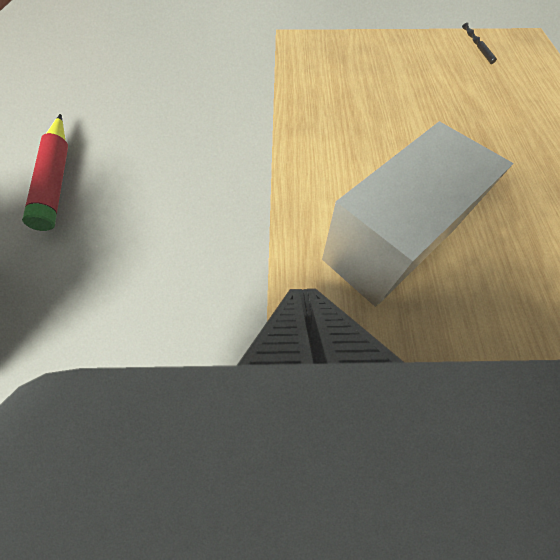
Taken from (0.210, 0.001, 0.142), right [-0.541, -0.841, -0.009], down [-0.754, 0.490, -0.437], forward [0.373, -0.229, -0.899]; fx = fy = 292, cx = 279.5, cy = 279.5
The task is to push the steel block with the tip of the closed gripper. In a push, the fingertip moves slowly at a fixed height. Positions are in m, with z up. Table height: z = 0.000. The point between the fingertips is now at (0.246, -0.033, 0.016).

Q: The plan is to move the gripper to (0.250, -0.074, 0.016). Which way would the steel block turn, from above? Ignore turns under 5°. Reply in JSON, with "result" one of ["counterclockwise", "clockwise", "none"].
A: {"result": "none"}
